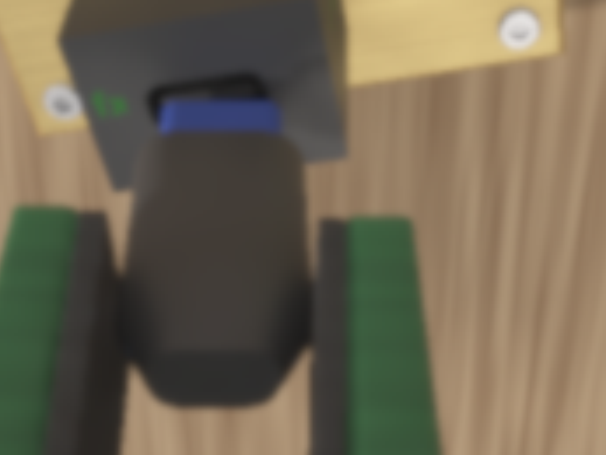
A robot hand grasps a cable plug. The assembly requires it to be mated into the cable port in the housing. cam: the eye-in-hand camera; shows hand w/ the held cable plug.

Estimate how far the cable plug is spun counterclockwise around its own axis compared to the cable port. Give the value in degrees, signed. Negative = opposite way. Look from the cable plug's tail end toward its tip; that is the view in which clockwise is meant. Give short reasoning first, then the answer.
Across its tip, its midline runs from (163, 120) to (281, 121)
Matched to the cable port, that would run from (165, 131) to (280, 109)
So it's rolled about 13° clockwise
Answer: -13

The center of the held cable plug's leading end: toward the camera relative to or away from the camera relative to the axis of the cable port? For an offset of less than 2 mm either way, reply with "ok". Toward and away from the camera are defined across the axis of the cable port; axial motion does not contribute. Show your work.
Tip at (222, 120), cable port at (207, 101)
Gap along the axis ≈ 2.4 mm
Pushed straight in, it lands at (224, 107)
Its miss has a component of 2.9 px away from the camera
Scale that way ≈ 8.55 px/mm
Offset = 2.9 / 8.55 = 0.3 mm
Answer: ok

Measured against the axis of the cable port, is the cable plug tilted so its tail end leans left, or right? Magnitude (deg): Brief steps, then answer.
Tip at (222, 120)
30 mm back along its center line: (215, 320)
If it were straight, that would be at (194, 330)
The difference has a component of 19.3 px right
At about 12.67 px/mm, that's 19.3 / 12.67 = 1.5 mm
Its tail end leans asin(1.5 / 30) = 3° that way, so its tip points left
Answer: Right, 3°

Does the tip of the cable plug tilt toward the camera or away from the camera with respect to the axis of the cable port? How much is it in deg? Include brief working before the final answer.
Tip at (222, 120)
30 mm back along its center line: (215, 320)
If it were straight, that would be at (194, 330)
The difference has a component of 12.1 px toward the camera
At about 9.16 px/mm, that's 12.1 / 9.16 = 1.3 mm
Its tail end leans asin(1.3 / 30) = 2° that way, so its tip points away from the camera
Answer: Away, 2°
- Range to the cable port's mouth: 11.9 cm
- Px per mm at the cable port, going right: 10.1
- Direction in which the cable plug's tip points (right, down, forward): [-0.03, -0.65, 0.76]
